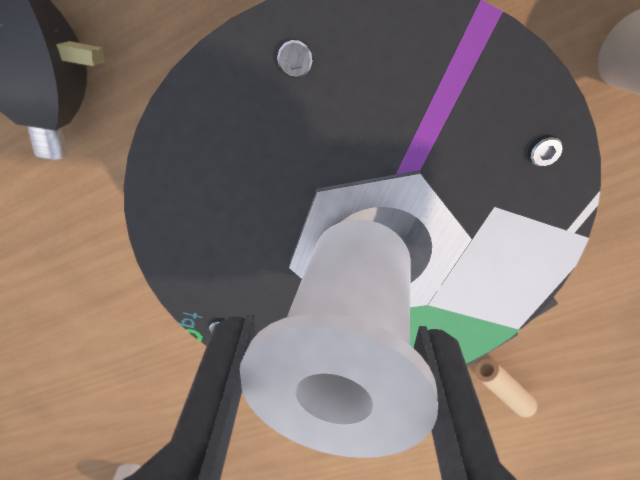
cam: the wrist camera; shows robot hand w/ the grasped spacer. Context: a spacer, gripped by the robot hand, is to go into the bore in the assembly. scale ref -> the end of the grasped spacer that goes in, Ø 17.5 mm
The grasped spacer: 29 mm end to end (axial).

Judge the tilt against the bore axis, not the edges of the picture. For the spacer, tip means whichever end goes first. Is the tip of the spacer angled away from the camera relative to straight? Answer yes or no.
yes
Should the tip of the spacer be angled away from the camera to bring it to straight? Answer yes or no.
no
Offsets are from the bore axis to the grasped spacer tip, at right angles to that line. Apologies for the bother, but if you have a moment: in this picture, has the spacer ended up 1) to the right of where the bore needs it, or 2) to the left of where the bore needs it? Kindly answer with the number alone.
2
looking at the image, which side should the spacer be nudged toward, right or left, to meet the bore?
right
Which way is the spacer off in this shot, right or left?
It's off to the left.
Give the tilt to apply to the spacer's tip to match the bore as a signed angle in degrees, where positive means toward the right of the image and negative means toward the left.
-11°
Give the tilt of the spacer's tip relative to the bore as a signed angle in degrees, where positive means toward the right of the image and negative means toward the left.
+11°
